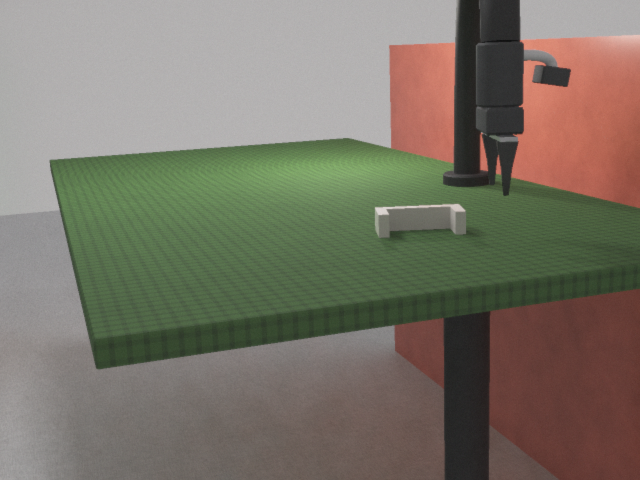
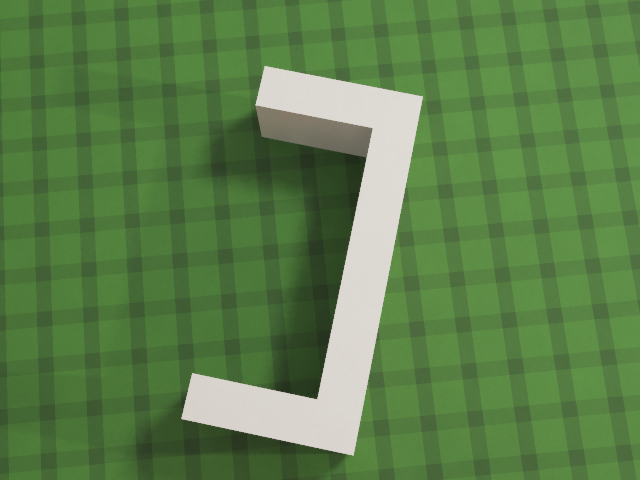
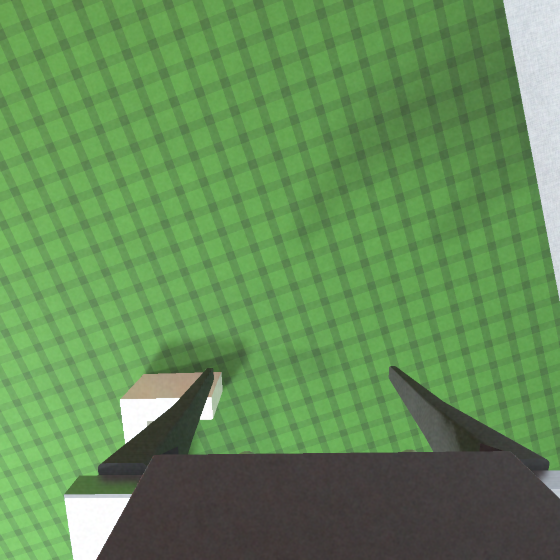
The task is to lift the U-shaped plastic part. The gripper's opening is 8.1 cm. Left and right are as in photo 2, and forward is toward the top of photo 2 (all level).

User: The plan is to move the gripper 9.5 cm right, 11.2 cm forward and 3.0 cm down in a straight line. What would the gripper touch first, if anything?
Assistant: Nothing
